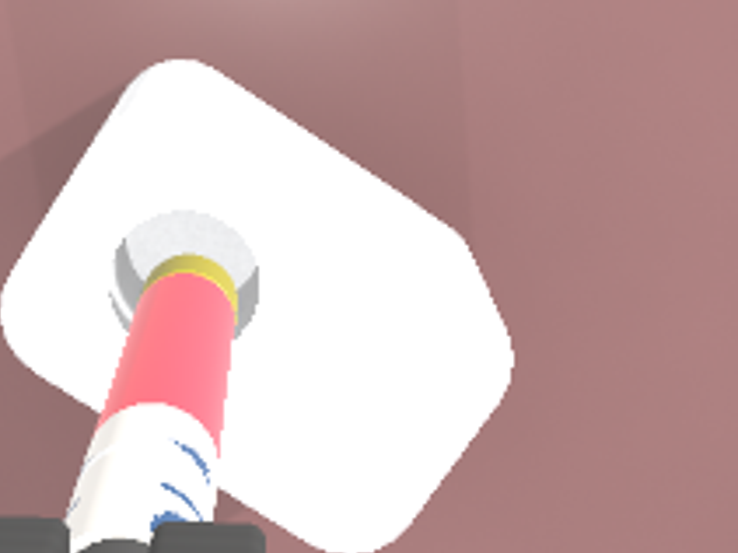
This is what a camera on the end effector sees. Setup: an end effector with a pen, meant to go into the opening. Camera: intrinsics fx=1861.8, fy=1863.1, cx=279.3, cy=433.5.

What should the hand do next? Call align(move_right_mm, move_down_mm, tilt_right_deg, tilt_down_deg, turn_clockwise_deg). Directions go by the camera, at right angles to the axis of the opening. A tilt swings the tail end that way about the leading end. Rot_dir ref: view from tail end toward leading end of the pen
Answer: align(-0.6, -1.6, 0, 0, 0)
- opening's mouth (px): (184, 285)
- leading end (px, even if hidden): (190, 299)
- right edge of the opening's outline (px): (260, 285)
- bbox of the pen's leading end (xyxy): [151, 261, 228, 337]
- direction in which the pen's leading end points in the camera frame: [0.01, -0.30, 0.95]
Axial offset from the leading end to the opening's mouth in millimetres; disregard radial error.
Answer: Unclear when looking along the axis: roughly 0 to 7 mm. A look from the side would settle it.
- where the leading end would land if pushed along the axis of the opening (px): (190, 299)
